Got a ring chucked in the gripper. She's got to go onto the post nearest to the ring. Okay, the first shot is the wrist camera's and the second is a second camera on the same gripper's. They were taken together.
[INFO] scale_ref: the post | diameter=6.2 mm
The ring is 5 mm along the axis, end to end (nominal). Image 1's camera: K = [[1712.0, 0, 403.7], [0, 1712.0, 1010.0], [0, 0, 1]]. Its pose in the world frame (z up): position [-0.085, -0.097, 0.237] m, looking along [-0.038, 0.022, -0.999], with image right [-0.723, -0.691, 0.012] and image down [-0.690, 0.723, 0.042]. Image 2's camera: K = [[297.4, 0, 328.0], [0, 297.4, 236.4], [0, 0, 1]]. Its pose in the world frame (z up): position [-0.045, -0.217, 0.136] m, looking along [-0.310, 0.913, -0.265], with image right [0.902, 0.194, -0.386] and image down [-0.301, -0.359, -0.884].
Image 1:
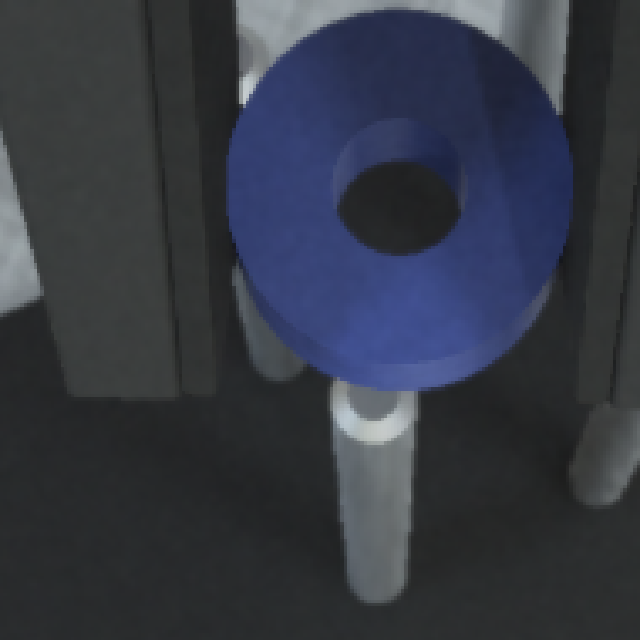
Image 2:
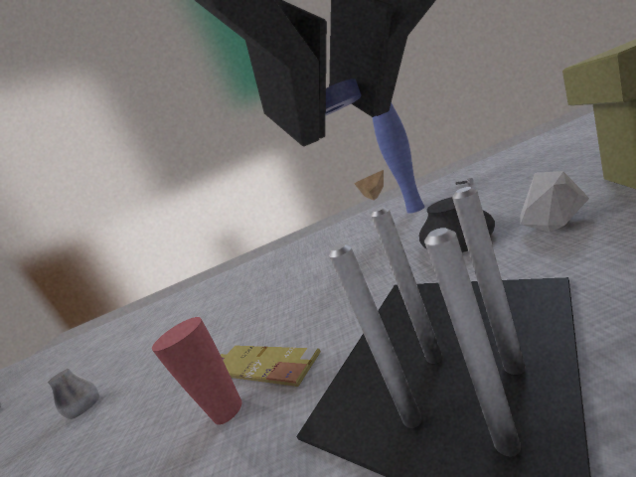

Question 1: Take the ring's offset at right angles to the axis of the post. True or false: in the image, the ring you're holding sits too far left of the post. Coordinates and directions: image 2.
True
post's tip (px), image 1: (373, 394)
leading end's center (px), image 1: (398, 225)
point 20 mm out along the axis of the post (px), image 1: (371, 288)
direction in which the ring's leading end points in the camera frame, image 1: [-0.01, -0.04, 1.00]
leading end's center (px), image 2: (333, 109)
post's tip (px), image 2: (378, 209)
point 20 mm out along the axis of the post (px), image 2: (356, 148)
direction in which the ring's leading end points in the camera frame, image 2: [0.39, 0.88, 0.26]
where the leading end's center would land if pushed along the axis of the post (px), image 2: (372, 211)
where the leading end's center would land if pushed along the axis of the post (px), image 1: (394, 415)
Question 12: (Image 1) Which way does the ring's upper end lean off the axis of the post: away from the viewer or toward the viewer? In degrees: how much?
0 degrees
